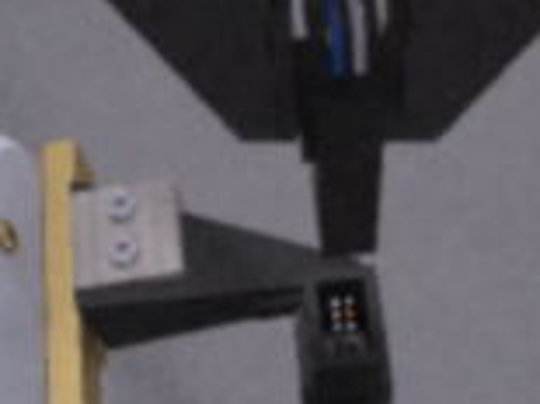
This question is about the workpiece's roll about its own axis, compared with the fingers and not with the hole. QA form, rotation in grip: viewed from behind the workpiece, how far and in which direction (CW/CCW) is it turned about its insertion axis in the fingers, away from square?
6.5° CCW
